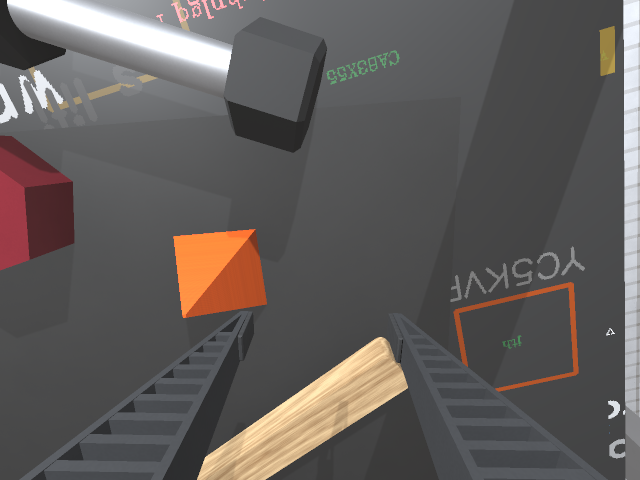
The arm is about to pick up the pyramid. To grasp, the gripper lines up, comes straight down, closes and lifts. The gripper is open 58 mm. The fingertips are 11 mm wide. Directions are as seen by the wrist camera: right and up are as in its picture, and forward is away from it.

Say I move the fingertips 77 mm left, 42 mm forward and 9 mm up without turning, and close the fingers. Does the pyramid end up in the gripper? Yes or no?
Yes

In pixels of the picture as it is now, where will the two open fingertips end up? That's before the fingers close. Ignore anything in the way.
(135, 287) and (236, 288)

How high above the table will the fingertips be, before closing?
30 mm

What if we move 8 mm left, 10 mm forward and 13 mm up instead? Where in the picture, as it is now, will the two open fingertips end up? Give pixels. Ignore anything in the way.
(241, 287) and (365, 289)

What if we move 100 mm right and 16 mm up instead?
(484, 286) and (618, 288)
